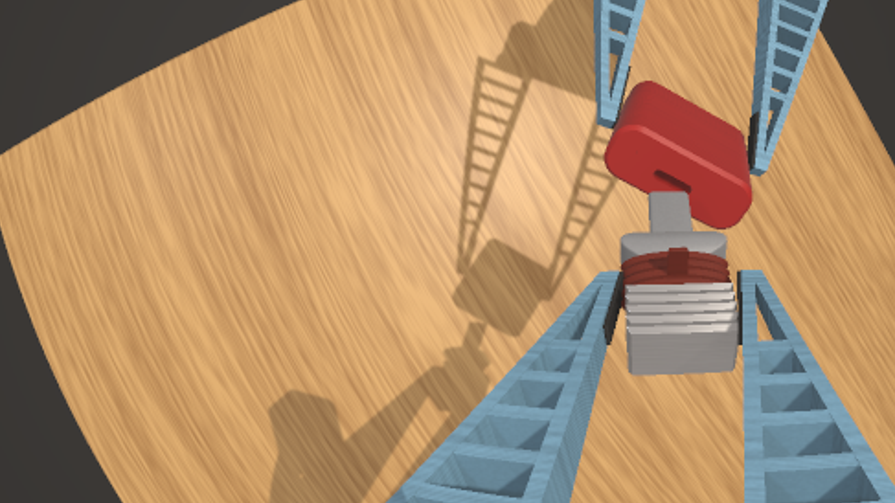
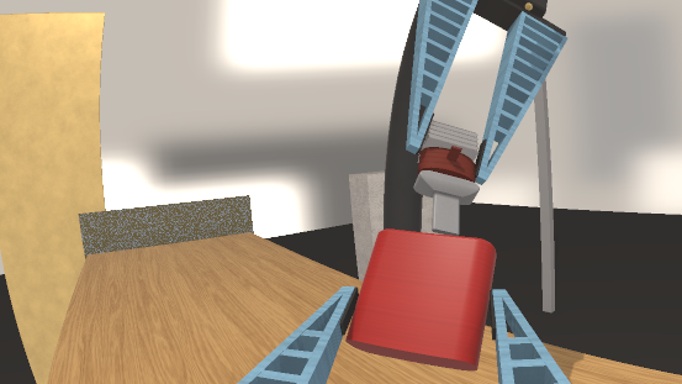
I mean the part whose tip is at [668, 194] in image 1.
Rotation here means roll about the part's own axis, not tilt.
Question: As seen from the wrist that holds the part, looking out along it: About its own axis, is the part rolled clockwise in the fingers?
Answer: yes
